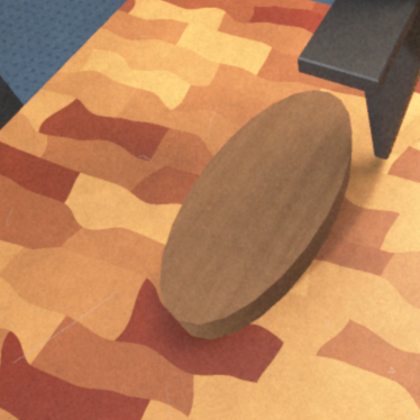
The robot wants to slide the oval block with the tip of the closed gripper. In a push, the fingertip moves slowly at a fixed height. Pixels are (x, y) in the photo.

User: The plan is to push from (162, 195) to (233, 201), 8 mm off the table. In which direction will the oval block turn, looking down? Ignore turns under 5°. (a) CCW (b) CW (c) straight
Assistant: c
